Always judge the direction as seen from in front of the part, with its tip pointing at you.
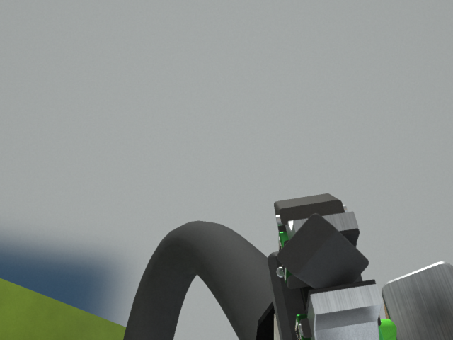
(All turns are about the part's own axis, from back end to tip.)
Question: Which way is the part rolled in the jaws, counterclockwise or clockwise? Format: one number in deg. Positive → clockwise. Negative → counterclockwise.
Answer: -32
